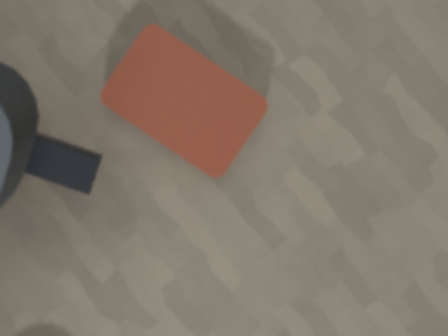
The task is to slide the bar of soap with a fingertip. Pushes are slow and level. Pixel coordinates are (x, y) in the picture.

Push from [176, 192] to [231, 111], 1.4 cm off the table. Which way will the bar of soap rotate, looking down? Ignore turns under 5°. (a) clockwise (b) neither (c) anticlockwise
c
